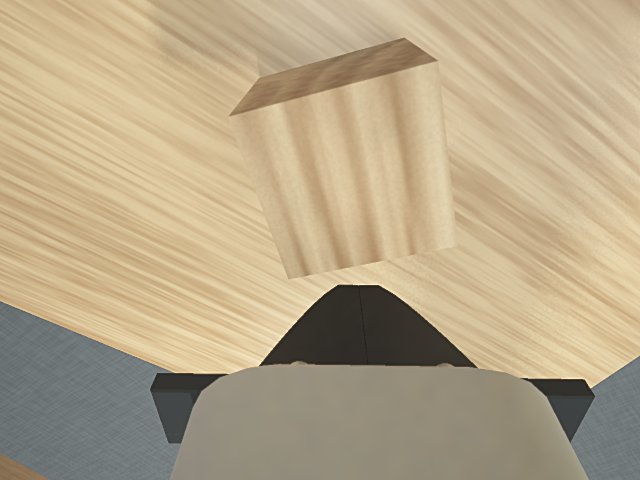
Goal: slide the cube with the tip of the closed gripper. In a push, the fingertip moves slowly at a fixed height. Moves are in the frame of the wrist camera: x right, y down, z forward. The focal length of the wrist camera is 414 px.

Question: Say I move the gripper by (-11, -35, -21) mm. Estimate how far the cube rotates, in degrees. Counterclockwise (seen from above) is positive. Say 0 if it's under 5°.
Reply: -14

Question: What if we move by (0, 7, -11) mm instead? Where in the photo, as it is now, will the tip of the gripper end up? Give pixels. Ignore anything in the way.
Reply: (360, 325)

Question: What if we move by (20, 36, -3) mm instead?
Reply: (414, 402)

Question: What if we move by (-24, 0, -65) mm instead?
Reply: (264, 346)

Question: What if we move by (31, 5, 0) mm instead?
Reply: (444, 312)

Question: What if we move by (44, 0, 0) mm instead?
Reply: (479, 299)
